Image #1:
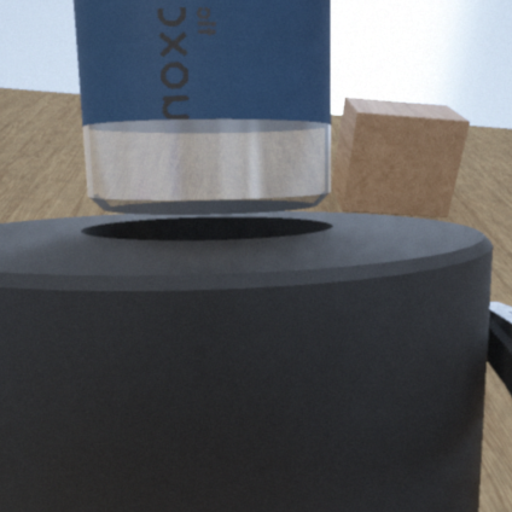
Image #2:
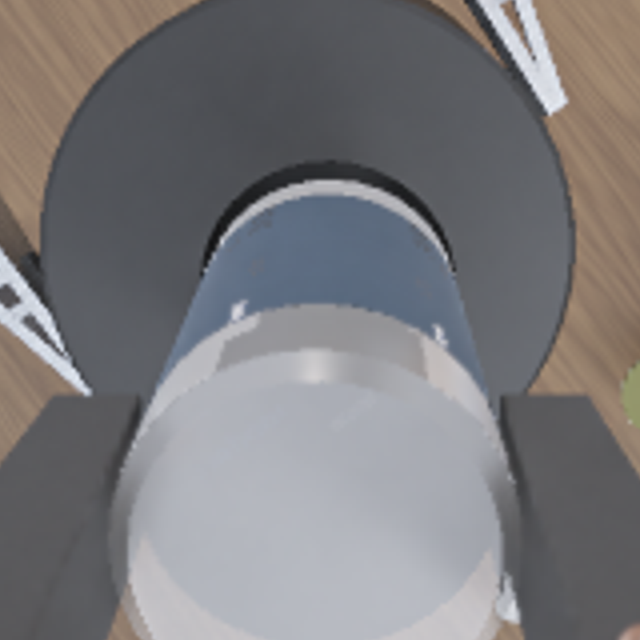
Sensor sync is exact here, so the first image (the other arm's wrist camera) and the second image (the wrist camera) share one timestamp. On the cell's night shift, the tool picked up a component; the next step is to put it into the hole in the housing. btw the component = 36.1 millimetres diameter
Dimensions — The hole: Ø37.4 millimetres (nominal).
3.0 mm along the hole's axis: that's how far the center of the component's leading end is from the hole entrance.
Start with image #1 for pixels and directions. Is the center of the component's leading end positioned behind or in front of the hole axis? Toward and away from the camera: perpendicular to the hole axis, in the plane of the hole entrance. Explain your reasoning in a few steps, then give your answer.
Image #1: leading end at [212, 206], hole at [209, 226]
Image #2: leading end at [330, 300], hole at [328, 286]
Let g be the gap along the axis, d the offset away from image #1's camera, and s the offset to the right in image #1
s ≈ 0.5 mm
In image #1 it looks 3.1 mm out along the axis: 1.0 g + 0.09 d = 3.1
In image #2 it looks 0.4 mm across the axis (right is positive): 0.69 d - 0.72 s = 0.4
Solving: g = 3.0 mm, d = 1.1 mm
So: Behind
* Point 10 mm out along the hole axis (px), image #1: [207, 159]
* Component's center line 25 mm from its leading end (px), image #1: [206, 32]
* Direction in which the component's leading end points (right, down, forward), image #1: [0.01, 0.98, 0.19]
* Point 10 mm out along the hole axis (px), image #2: [326, 306]
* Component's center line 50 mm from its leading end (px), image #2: [322, 433]
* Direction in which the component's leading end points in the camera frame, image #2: [0.00, -0.24, 0.97]
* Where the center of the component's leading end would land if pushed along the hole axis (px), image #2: [330, 294]
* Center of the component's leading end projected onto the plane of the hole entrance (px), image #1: [212, 225]
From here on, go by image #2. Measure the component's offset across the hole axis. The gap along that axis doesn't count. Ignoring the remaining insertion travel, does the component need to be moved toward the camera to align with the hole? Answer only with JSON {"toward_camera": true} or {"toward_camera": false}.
{"toward_camera": true}
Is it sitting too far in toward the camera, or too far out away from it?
Too far out away from it
